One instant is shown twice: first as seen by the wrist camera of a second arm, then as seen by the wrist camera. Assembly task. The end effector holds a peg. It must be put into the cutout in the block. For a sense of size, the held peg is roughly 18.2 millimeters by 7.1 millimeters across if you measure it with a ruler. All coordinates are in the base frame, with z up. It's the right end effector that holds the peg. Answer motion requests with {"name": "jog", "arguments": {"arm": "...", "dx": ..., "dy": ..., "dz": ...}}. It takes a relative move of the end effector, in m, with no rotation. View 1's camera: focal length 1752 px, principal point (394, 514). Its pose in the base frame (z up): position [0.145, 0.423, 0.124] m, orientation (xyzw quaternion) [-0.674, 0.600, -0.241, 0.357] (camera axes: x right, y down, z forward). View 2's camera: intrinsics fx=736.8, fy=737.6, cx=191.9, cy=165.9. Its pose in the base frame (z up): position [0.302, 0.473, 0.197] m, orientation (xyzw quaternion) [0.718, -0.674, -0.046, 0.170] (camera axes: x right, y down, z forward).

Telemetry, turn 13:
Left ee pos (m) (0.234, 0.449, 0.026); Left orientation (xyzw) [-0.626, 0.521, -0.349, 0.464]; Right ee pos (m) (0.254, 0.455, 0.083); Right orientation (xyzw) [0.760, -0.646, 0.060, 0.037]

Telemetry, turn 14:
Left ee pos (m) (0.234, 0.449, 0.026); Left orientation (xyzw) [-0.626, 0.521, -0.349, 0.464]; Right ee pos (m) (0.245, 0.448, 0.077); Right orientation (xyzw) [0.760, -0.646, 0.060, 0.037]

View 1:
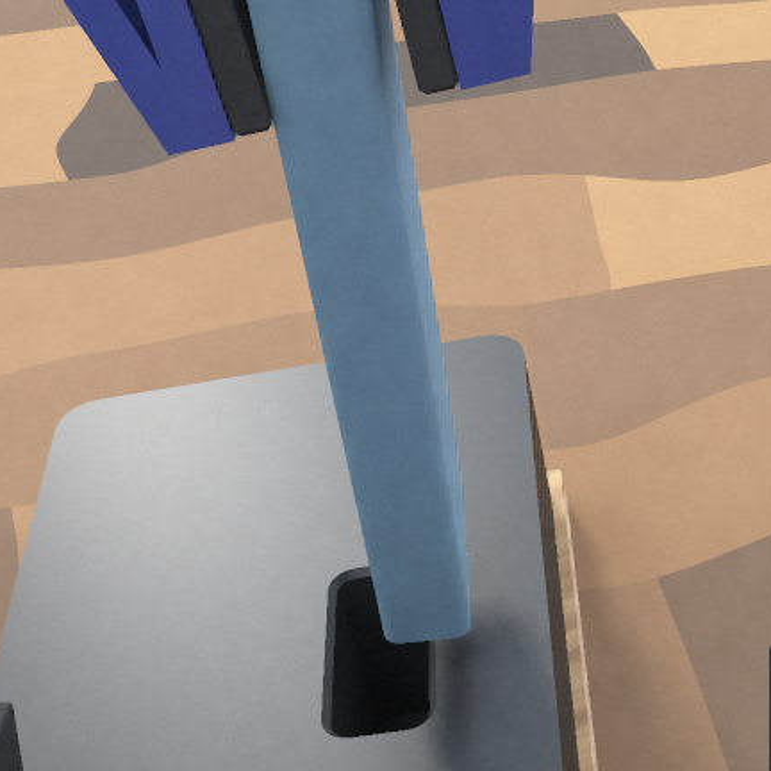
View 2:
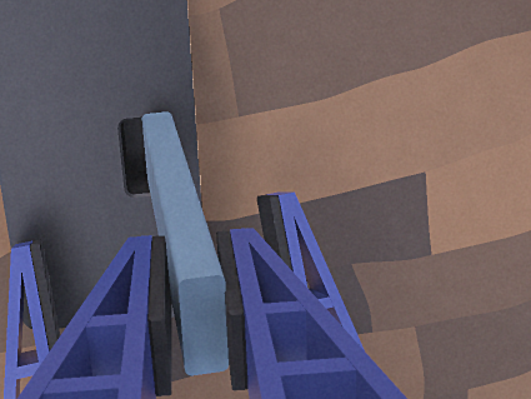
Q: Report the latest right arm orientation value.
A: [0.760, -0.646, 0.060, 0.037]
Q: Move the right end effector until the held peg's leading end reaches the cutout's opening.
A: {"name": "jog", "arguments": {"arm": "right", "dx": -0.004, "dy": 0.004, "dz": -0.006}}
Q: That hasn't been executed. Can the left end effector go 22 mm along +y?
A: {"name": "jog", "arguments": {"arm": "left", "dx": 0.000, "dy": 0.022, "dz": 0.000}}
